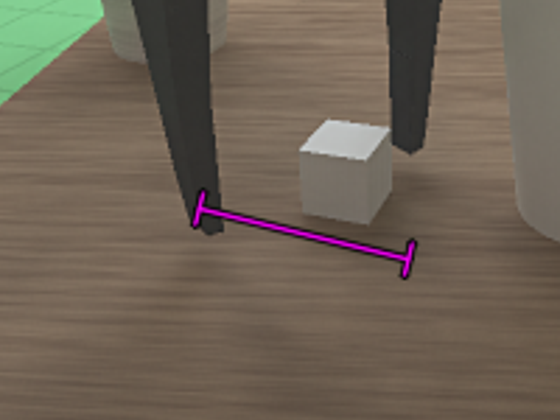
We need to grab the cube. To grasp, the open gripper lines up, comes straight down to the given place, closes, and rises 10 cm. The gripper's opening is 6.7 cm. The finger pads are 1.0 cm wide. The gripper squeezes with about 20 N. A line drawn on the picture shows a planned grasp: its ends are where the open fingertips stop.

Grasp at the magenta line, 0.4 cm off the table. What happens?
The fingers miss it, and close on air.
